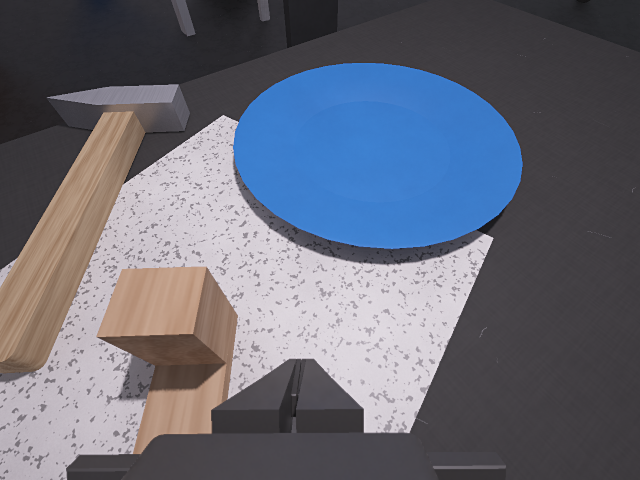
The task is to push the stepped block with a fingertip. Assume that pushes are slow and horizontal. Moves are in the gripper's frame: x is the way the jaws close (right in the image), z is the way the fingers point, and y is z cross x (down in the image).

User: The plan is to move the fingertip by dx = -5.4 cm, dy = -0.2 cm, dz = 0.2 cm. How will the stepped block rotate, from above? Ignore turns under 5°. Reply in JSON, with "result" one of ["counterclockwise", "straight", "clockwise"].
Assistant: {"result": "clockwise"}

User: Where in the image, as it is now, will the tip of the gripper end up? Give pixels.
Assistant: (198, 362)

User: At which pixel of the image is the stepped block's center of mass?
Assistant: (183, 340)

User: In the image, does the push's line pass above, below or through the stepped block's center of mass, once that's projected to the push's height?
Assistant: Below it
